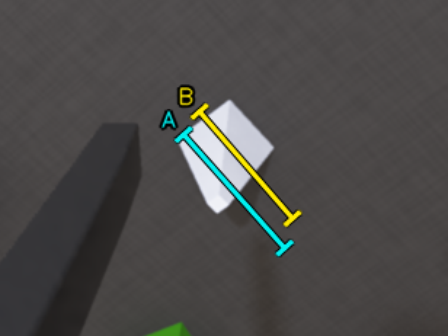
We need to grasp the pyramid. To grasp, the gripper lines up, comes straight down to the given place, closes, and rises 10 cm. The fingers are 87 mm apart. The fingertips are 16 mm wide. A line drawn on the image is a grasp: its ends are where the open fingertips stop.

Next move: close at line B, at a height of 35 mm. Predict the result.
It's held firmly, and lifts cleanly.
